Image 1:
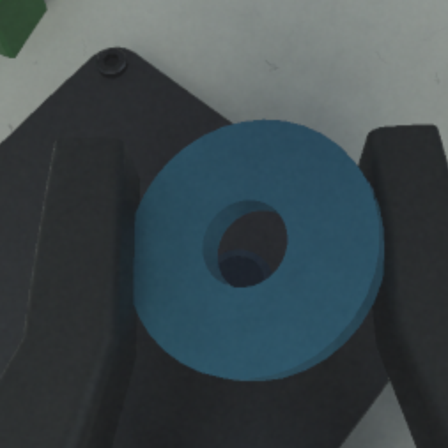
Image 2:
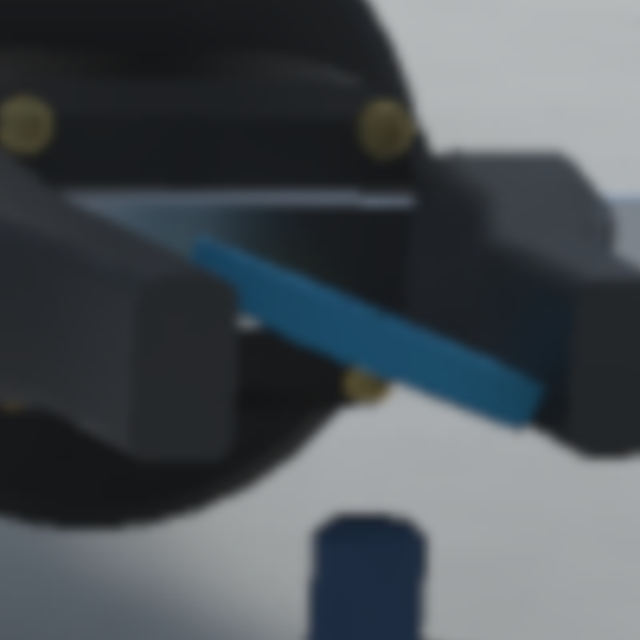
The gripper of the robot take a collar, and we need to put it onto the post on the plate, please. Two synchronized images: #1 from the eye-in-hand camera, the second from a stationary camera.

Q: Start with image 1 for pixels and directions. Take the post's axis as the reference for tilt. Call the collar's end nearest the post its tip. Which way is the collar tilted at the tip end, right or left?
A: Right
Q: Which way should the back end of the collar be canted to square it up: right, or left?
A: It should be canted right.
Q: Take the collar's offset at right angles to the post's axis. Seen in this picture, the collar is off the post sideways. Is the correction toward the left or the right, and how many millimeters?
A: Toward the left, 2.7 mm
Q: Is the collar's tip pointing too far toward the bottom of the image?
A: No
